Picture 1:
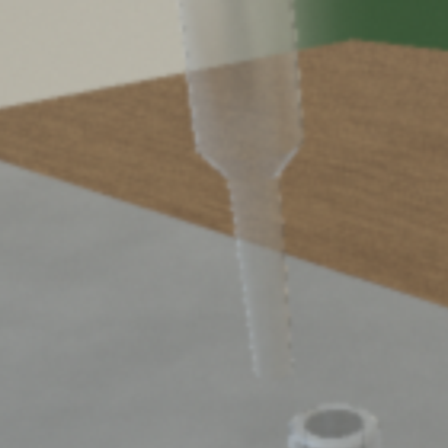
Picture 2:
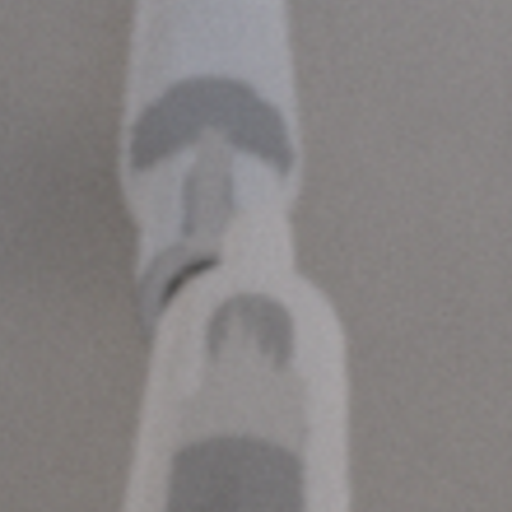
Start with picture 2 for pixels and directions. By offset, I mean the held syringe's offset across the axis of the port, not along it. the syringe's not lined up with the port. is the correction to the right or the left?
to the left

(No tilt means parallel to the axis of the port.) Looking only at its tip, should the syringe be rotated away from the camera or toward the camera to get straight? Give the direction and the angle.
Toward the camera, 2°

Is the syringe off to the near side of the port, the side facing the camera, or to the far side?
near

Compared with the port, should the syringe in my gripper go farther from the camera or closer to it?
It should go farther from the camera.

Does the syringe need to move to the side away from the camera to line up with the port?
Yes

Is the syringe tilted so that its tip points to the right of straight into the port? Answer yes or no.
yes
